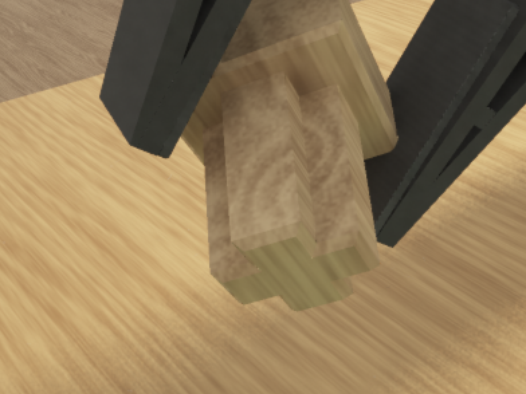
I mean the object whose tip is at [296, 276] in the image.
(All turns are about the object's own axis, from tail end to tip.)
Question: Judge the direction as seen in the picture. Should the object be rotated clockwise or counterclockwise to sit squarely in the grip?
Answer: Counterclockwise

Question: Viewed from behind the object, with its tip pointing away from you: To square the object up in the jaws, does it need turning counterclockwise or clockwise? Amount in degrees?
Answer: 29 deg clockwise

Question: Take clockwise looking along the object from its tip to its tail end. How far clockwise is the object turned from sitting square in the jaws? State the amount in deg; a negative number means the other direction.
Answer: 29

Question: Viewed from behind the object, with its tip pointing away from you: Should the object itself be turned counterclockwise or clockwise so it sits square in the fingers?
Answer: Clockwise
